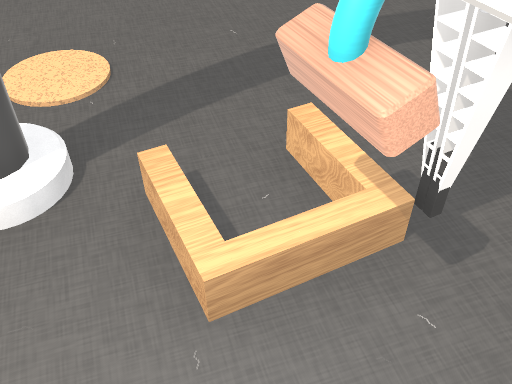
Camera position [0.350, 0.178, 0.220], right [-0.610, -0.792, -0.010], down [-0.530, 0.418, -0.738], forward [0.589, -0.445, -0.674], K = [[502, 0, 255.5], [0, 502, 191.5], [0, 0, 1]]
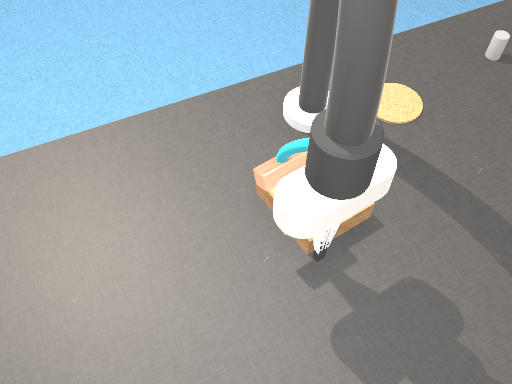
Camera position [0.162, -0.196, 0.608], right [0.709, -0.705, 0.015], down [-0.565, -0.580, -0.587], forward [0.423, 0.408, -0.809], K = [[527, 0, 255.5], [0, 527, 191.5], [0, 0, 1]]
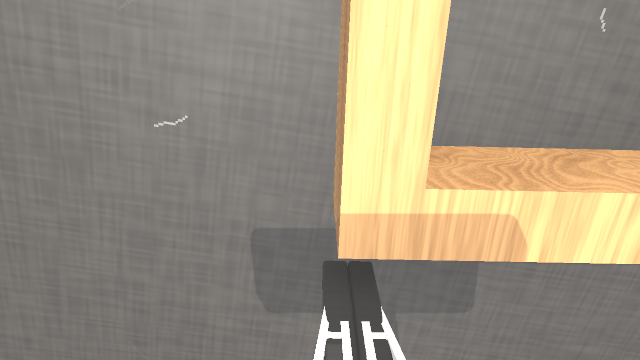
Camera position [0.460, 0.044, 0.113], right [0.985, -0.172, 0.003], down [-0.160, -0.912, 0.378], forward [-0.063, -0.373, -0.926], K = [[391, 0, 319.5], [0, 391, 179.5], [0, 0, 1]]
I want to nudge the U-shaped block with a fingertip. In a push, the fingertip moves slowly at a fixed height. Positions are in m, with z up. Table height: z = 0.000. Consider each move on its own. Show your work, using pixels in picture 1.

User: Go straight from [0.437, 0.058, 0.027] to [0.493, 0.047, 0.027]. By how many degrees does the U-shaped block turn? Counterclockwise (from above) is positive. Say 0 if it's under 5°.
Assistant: Center of mass: [278, 209]
Path: [350, 290] to [290, 213]
Looking along the push, its line passes 0.001 m left of the center of mass.
That leaves almost no lever to turn it.
Answer: 0

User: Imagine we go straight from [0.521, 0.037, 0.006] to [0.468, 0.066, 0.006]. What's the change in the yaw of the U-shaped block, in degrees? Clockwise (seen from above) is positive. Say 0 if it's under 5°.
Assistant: Center of mass: [278, 209]
Path: [271, 206] to [292, 285]
Looking along the push, its line passes 0.001 m right of the center of mass.
That leaves almost no lever to turn it.
Answer: 0

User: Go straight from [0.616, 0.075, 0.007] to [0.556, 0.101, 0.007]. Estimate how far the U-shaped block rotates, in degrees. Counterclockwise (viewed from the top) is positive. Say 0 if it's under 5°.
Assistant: Center of mass: [278, 209]
Path: [141, 153] to [151, 219]
Looking along the push, its line passes 0.072 m right of the center of mass.
Pushing on the right turns it counterclockwise.
Answer: 18

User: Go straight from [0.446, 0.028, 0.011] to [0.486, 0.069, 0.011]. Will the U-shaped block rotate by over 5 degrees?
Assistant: Center of mass: [278, 209]
Path: [375, 269] to [267, 259]
Looking along the push, its line passes 0.034 m left of the center of mass.
Pushing on the left turns it clockwise.
Answer: Yes.
